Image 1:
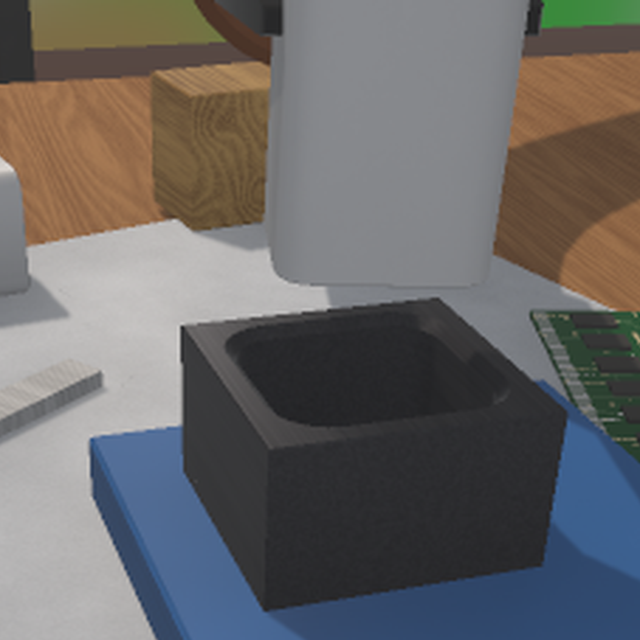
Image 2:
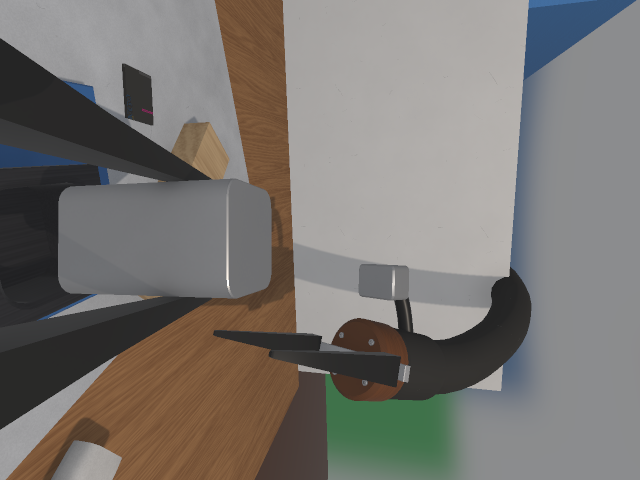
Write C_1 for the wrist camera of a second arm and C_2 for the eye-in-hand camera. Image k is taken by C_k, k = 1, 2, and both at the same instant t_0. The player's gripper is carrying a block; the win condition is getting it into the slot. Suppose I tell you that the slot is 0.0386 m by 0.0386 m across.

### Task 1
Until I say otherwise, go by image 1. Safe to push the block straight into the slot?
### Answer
Not yet. Roll the block 14° counterclockwise, as seen from its tail end. Then push it straight in.
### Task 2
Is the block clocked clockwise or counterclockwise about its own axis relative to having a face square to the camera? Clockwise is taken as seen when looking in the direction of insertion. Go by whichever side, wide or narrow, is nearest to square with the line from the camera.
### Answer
counterclockwise
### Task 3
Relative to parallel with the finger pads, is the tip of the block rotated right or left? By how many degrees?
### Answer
left, 1°
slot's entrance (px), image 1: (363,364)
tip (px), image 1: (372,249)
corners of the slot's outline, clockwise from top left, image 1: (223,334), (422,312), (515,398), (293,427)
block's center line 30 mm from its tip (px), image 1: (390,53)
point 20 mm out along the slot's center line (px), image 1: (371,250)
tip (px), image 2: (102,240)
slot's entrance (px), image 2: (54,239)
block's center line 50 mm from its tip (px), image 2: (235,238)
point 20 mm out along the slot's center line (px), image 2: (101,240)
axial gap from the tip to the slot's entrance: 0.020 m
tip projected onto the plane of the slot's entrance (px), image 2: (54,239)
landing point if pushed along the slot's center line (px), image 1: (363,364)
